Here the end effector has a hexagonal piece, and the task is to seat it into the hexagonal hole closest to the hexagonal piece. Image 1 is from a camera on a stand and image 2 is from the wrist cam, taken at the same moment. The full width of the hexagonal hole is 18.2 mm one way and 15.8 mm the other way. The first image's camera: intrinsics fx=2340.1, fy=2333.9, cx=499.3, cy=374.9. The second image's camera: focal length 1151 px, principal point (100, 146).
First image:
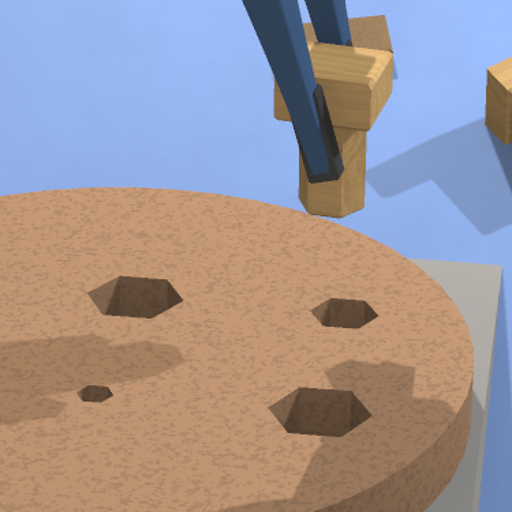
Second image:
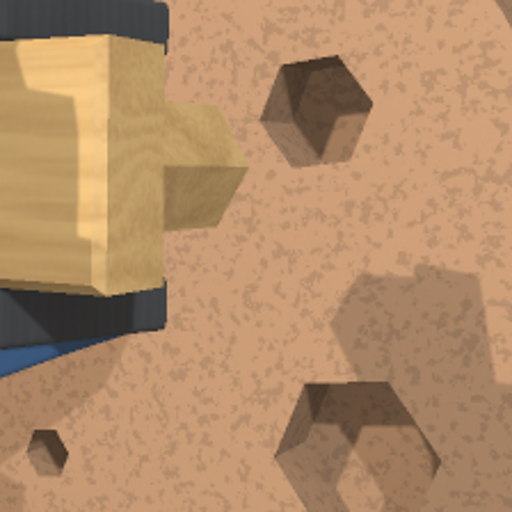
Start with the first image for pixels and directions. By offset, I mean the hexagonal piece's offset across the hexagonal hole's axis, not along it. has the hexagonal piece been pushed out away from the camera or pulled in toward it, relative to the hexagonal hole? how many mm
pulled in toward the camera, 7.4 mm

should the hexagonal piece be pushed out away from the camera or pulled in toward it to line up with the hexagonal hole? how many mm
pushed out away from the camera, 7.4 mm

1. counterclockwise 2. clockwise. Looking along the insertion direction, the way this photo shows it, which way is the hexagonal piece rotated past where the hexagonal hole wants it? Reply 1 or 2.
2

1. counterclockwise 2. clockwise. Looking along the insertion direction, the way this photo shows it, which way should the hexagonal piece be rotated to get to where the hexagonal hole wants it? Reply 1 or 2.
1

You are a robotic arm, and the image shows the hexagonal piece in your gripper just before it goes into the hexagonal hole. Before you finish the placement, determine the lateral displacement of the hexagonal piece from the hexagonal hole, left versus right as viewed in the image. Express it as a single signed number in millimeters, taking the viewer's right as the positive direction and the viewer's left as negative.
-4.1 mm

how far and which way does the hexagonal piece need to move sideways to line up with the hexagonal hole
4.1 mm right

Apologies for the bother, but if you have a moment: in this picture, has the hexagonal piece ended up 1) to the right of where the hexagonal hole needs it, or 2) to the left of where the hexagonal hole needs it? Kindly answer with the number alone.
2
